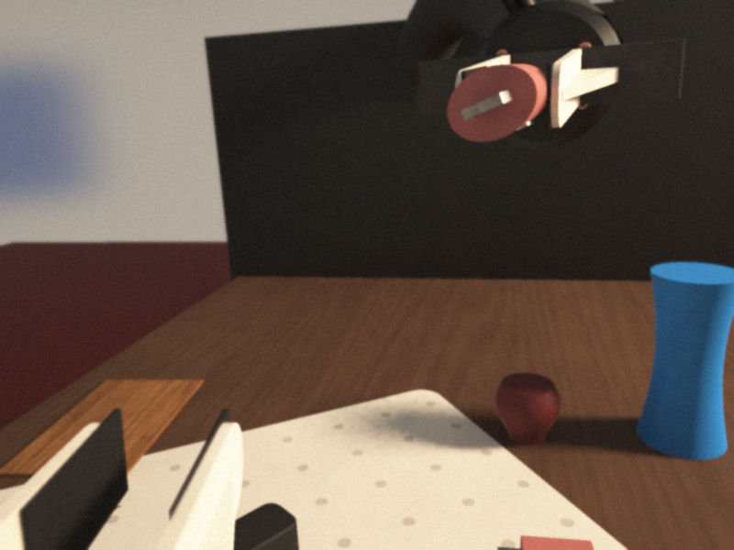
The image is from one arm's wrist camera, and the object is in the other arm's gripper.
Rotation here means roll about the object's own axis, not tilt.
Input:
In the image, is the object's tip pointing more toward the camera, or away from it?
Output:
Toward

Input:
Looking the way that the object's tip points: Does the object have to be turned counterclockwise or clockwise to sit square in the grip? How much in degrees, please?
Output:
Counterclockwise, 21.0°

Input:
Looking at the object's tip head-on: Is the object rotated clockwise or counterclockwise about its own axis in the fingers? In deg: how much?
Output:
Counterclockwise, 21.0°

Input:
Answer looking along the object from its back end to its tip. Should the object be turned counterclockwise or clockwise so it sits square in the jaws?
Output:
Counterclockwise
